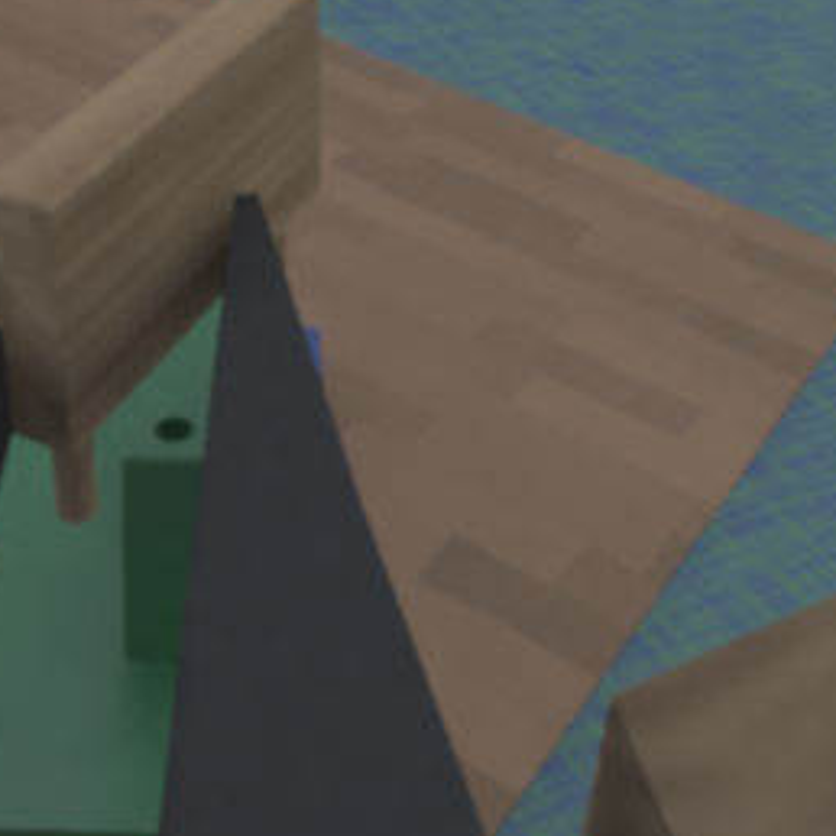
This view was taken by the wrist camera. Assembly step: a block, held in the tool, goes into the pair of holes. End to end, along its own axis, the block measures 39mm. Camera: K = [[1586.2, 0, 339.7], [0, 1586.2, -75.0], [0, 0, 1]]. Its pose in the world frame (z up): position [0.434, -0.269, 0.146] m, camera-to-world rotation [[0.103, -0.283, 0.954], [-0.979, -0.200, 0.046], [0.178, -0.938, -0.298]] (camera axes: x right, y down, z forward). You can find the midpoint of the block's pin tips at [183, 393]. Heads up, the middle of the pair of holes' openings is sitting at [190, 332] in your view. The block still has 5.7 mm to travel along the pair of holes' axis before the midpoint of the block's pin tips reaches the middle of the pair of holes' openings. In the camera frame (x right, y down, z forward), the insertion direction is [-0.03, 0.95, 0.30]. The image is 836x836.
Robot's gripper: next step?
Swing the block's rear end 2° to the right and 6° further from the camera, pivoting on its leading end. Turn it 27° anticlockwise, as seen from its rear end. Move the block 0.7 mm to the right and 21.2 mm further from the camera. Then slide it straight in.

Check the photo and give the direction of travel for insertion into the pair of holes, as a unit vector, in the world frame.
[0.02, -0.14, -0.99]

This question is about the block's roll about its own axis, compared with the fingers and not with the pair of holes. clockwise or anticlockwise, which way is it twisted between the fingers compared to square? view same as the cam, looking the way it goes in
clockwise

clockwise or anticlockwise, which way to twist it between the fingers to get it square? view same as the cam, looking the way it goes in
anticlockwise

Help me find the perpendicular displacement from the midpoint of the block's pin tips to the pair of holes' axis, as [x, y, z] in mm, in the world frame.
[20.9, 3.3, -0.2]

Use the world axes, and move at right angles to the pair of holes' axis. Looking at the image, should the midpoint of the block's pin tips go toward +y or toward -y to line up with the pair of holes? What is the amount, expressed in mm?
+y, 3.3 mm

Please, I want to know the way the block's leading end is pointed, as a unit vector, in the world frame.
[0.13, -0.16, -0.98]

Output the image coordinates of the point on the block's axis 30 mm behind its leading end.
[171, 155]

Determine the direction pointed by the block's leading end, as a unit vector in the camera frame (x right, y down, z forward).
[0.00, 0.92, 0.40]
